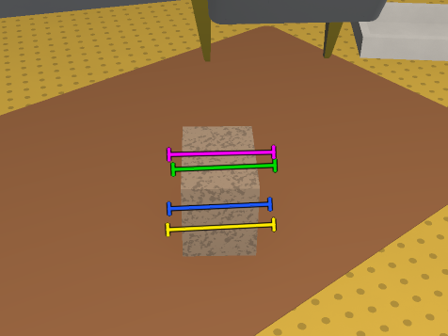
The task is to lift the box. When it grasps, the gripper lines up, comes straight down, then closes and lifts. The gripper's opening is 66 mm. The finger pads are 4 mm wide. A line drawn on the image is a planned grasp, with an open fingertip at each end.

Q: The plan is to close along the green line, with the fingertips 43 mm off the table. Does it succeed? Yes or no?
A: Yes
